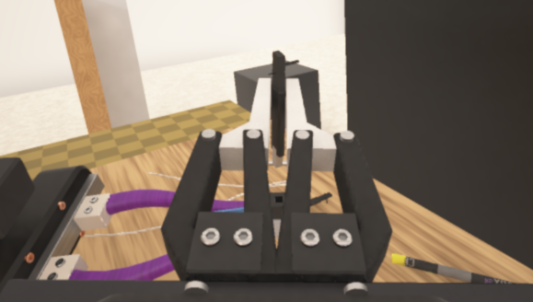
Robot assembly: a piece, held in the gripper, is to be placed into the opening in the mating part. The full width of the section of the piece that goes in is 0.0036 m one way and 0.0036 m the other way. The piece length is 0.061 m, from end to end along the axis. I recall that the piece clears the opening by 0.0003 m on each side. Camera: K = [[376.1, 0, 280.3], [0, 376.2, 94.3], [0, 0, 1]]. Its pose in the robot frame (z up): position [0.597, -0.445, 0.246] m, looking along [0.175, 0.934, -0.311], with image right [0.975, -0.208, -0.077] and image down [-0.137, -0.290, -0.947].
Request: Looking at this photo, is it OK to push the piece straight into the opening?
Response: No. Twist the piece 28 deg clockwise, as seen from its rear end. Then push it straight in.

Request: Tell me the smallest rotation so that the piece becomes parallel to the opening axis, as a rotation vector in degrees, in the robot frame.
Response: [-2, -1, 0]

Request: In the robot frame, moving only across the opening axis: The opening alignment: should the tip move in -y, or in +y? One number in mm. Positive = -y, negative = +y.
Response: -0.1

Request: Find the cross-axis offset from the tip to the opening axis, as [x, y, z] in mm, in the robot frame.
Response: [-0.1, 0.1, 0.0]

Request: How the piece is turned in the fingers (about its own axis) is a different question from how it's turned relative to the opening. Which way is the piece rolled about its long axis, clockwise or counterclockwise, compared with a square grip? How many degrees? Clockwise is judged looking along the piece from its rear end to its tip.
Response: Unclear from this view: somewhere between 13 deg counterclockwise and 56 deg counterclockwise. A closer look or another angle would help.

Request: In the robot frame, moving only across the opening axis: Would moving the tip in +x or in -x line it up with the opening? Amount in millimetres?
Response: -x, 0.1 mm

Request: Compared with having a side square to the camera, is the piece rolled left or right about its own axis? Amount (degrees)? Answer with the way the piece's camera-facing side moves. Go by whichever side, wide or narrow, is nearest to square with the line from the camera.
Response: Unclear from this view: probably between 14 deg right and 56 deg right. I'd look again from closer, or from another side.
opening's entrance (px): (278,199)
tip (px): (277,164)
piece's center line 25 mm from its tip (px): (278,124)
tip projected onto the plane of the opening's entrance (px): (278,199)
